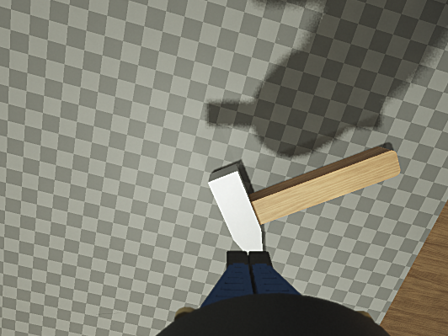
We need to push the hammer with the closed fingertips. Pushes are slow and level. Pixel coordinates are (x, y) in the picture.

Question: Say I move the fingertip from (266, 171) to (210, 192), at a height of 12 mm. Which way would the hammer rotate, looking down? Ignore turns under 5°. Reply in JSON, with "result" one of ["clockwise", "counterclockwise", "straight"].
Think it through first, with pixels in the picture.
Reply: In the picture, it goes mostly left.
The center of mass is at (245, 210).
The push's line passes above the center of mass.
Pushing left, above the center of mass, turns it counterclockwise.
Answer: {"result": "counterclockwise"}
